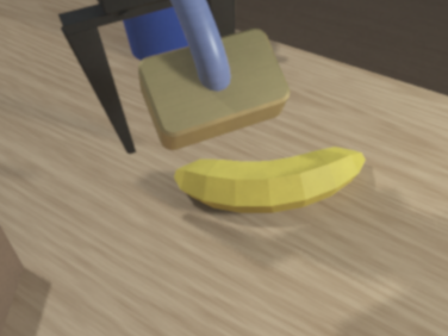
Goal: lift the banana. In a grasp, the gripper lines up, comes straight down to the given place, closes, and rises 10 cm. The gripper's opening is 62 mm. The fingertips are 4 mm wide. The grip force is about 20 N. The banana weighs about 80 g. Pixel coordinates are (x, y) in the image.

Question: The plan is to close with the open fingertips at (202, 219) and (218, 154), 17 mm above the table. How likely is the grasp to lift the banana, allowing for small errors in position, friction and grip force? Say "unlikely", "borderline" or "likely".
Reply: borderline
